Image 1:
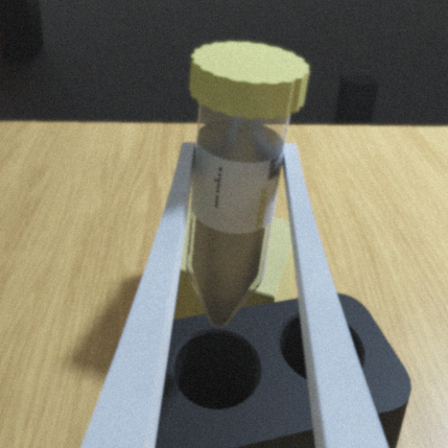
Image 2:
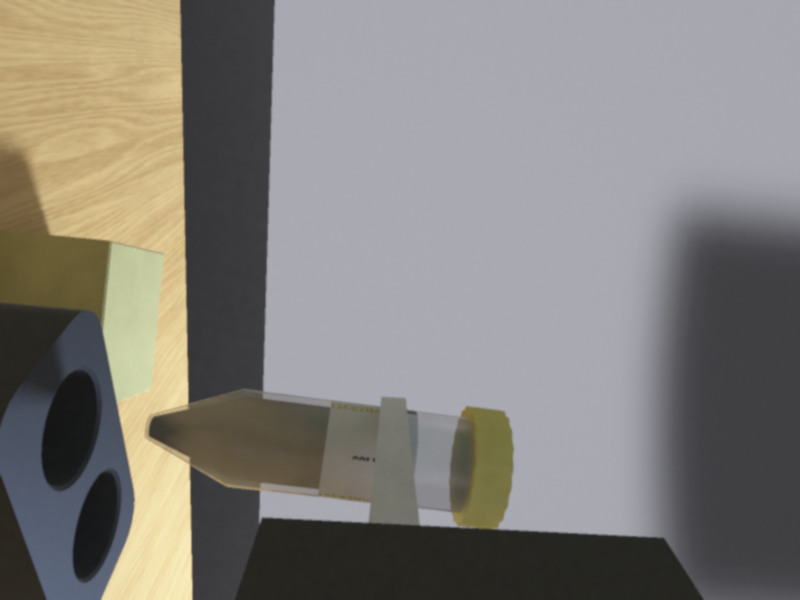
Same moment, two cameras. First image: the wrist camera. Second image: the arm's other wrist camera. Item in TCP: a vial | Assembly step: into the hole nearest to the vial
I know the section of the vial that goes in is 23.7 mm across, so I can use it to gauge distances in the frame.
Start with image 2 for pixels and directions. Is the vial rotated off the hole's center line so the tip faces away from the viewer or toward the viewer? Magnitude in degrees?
2.7° toward
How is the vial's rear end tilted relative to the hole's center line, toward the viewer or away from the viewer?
away
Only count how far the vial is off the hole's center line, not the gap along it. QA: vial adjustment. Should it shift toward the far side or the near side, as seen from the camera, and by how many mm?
Near side, 2.9 mm
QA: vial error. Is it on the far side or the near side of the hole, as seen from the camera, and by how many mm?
Far side, 2.9 mm
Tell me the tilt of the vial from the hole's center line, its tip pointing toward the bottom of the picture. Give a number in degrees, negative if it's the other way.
-2.2
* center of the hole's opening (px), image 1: (216, 366)
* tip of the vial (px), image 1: (218, 320)
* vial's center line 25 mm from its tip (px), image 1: (226, 257)
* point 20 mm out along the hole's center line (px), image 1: (218, 320)
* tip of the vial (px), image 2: (148, 426)
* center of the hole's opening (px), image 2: (74, 427)
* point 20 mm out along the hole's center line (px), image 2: (159, 434)
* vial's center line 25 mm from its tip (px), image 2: (251, 438)
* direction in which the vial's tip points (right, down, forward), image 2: [-0.99, -0.14, -0.09]
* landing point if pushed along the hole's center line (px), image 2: (81, 420)
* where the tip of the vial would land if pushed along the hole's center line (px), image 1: (216, 357)
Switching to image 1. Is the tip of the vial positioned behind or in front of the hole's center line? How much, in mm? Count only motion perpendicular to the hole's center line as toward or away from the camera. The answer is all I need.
3.4 mm behind
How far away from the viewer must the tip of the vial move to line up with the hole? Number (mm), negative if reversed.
-3.4
